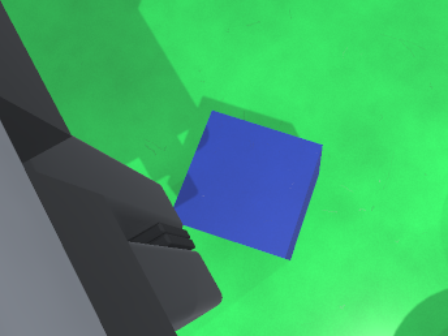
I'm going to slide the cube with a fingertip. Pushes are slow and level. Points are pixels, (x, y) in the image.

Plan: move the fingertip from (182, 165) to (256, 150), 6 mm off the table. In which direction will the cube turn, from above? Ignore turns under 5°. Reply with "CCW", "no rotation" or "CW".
CW
